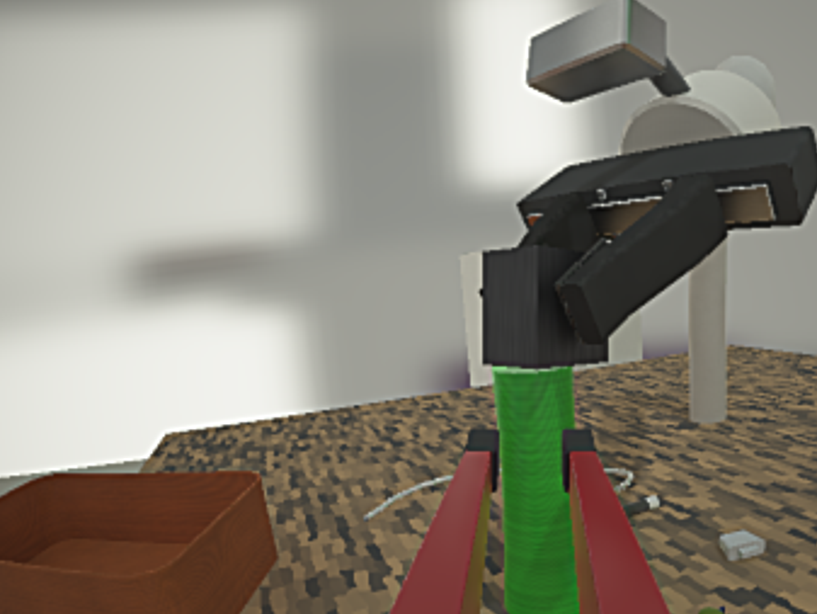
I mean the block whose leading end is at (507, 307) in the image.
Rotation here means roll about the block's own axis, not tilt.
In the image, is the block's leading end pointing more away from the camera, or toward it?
toward
